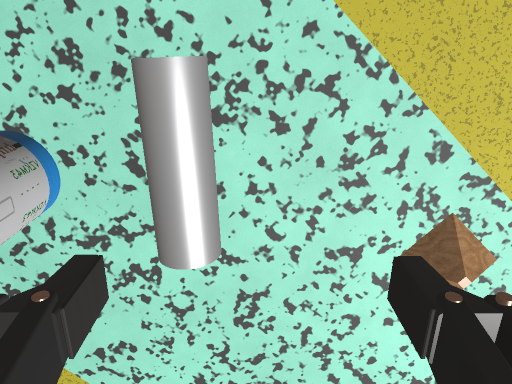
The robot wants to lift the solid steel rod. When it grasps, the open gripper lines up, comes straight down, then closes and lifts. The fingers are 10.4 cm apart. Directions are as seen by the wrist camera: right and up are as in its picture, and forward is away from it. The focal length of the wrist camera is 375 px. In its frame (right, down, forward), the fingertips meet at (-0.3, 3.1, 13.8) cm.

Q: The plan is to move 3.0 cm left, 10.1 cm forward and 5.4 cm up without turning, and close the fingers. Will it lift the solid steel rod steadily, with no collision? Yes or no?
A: Yes

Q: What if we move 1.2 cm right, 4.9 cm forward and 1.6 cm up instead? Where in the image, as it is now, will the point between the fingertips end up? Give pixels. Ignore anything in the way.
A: (274, 223)

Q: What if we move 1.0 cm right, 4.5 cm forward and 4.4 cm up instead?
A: (271, 165)

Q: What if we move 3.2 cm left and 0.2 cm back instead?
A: (159, 278)

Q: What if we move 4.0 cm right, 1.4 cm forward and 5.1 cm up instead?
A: (348, 144)

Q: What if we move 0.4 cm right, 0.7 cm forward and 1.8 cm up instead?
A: (260, 226)

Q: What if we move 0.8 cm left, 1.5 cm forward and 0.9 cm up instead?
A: (231, 245)
